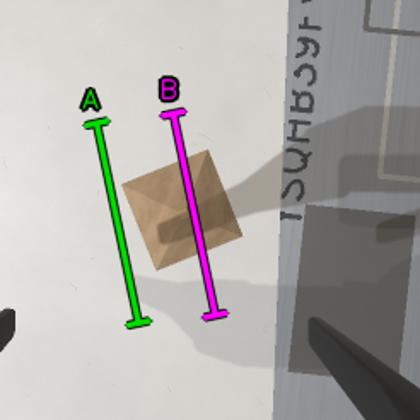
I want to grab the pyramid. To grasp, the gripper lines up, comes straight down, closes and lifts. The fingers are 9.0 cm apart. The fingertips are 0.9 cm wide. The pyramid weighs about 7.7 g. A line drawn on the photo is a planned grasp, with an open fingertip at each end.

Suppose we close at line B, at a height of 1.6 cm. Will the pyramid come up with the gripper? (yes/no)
no
